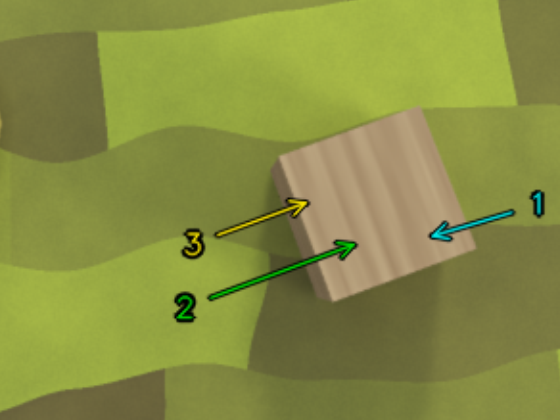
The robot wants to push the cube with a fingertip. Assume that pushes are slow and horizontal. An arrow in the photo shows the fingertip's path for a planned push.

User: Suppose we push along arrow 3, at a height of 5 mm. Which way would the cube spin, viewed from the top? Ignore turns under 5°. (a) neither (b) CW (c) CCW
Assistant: b
